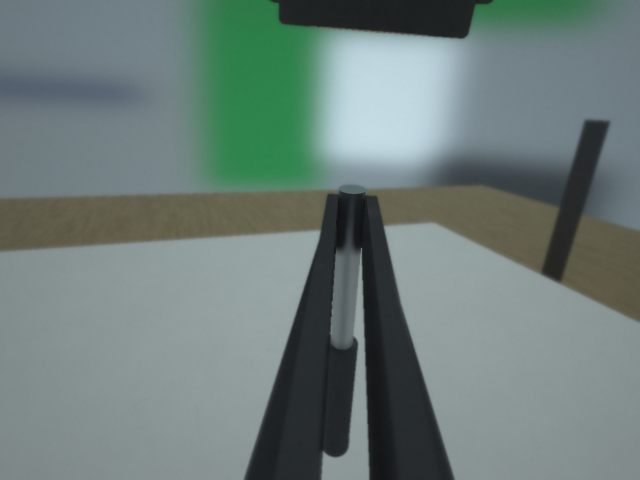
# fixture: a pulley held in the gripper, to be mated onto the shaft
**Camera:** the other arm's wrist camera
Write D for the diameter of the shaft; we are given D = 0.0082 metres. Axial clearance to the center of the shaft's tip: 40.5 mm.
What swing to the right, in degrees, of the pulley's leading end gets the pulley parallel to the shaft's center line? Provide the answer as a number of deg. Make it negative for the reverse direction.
+3
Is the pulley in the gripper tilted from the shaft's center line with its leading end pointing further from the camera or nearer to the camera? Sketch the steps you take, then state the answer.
If it were straight, the pulley would be seen about 92° from end-on
It's seen about 91° from end-on
Its tail end leans 92 - 91 = 1° nearer to the camera, so its leading end points further from the camera
=> Further
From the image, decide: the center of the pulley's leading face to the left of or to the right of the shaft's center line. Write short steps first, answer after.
Leading end at [371, 31], shaft at [352, 188]
Gap along the axis ≈ 40.5 mm
Pushed straight on, it lands at [359, 188]
Its miss has a component of 6.5 px to the right
Scale that way ≈ 3.4 px/mm
Offset = 6.5 / 3.4 = 1.9 mm
=> Right
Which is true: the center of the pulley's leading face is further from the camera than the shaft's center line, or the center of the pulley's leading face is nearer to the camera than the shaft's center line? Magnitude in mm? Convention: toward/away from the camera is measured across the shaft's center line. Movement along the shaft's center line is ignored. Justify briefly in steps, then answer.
Leading end at [371, 31], shaft at [352, 188]
Gap along the axis ≈ 40.5 mm
Pushed straight on, it lands at [359, 188]
Its miss has a component of 0.7 px further from the camera
Scale that way ≈ 1.14 px/mm
Offset = 0.7 / 1.14 = 0.6 mm
=> Further, 0.6 mm
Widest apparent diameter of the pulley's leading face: 189 px
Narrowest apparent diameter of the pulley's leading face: 3 px
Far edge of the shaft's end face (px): [352, 184]
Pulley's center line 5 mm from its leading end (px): [374, 7]
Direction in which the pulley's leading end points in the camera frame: [-0.07, 0.87, 0.49]
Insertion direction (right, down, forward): [-0.03, 0.89, 0.46]
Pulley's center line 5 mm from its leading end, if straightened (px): [373, 7]
